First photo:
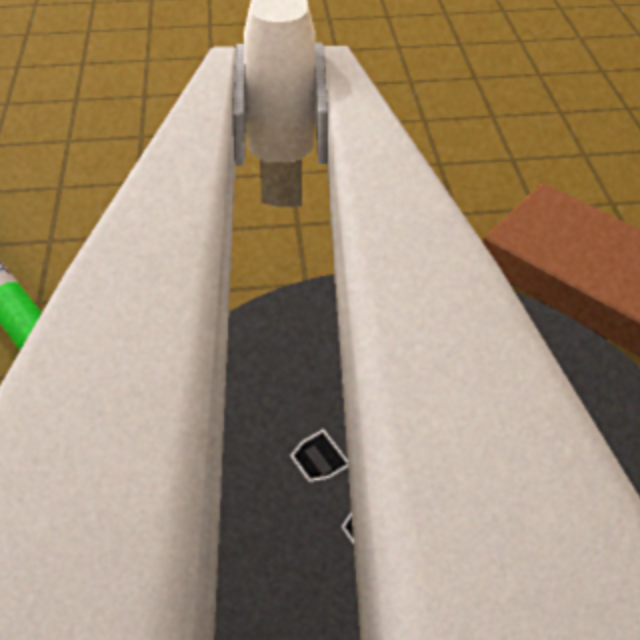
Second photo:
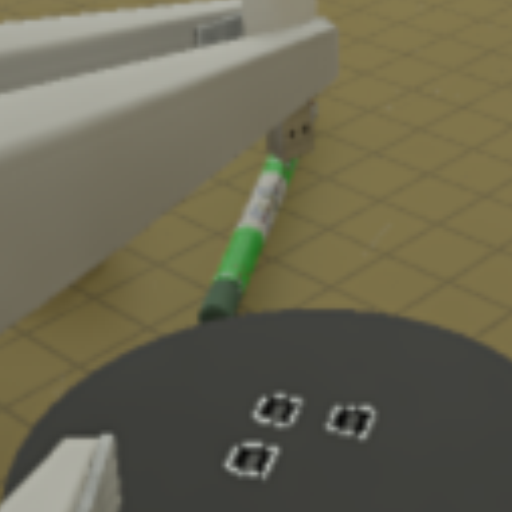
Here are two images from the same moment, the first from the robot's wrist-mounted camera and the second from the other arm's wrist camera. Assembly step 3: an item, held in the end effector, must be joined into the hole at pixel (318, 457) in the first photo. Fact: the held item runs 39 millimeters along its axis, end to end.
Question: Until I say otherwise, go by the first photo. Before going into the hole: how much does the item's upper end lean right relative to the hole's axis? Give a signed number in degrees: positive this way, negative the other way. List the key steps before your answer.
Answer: Tip at (281, 193)
30 mm back along its center line: (279, 51)
If it were straight, that would be at (279, 51)
The difference has a component of 0.0 px left
At about 5.99 px/mm, that's 0.0 / 5.99 = 0.0 mm
Its upper end leans asin(0.0 / 30) = 0° that way
Answer: 0
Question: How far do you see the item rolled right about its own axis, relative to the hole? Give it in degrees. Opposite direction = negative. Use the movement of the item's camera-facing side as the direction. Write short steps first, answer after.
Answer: Across its tip, its midline runs from (261, 193) to (301, 192)
Matched to the hole, that would run from (264, 200) to (298, 186)
So it's rolled about 31° left
Answer: -31
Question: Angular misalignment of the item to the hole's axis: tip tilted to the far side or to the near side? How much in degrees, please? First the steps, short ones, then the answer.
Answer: If it were straight, the item would be seen about 50° from end-on
It's seen about 50° from end-on
Its upper end leans 50 - 50 = 0°
Answer: 0°
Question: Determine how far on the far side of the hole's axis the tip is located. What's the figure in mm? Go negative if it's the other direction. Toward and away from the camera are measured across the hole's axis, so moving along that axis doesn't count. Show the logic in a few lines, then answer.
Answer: The first photo: tip at (281, 193), hole at (318, 457)
The second photo: tip at (288, 151), hole at (277, 410)
Let g be the gap along the axis, d the offset away from the first photo's camera, and s the offset to the right in the first photo
s ≈ -6.8 mm
In the first photo it looks 42.9 mm out along the axis: 0.6 g + 0.8 d + 0.02 s = 42.9
In the second photo it looks 6.2 mm across the axis (right is positive): 0.8 d + 0.59 s = 6.2
Solving: g = 54.7 mm, d = 12.8 mm
Answer: +12.8
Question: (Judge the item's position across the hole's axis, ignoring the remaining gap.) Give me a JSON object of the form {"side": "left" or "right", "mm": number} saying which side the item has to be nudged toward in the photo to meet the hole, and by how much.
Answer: {"side": "right", "mm": 6.8}
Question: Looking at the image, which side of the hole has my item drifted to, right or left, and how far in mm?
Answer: Left, 6.8 mm
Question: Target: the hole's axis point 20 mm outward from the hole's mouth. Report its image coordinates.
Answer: (319, 386)
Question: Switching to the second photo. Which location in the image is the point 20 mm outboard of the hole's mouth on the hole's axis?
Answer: (271, 333)
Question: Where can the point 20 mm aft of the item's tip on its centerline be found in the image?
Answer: (282, 58)
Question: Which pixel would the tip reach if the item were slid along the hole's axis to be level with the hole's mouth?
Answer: (302, 373)
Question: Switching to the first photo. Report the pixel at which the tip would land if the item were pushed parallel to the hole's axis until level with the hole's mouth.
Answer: (284, 402)
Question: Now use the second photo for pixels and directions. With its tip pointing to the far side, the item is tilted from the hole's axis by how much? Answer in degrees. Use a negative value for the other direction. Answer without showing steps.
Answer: 0
